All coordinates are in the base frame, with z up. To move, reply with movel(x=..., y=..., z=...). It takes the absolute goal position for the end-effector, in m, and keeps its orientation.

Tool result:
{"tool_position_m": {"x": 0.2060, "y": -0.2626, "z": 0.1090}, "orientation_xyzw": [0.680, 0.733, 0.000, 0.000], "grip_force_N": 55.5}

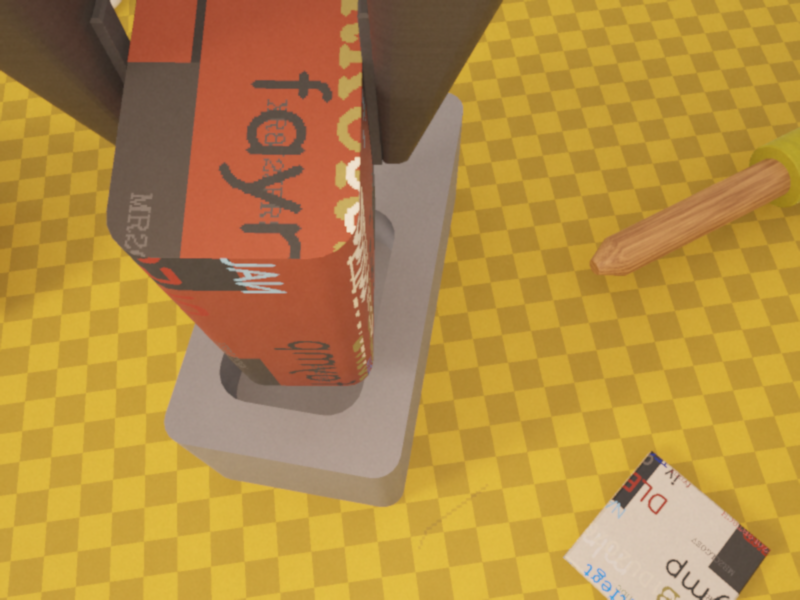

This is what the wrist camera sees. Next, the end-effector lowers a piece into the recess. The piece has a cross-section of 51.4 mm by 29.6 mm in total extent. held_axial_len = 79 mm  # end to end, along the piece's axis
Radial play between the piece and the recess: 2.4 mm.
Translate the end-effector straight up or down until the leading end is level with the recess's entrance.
movel(x=0.2060, y=-0.2626, z=0.0994)
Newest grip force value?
55.5 N
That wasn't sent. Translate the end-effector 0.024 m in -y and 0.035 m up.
movel(x=0.2060, y=-0.2866, z=0.1440)
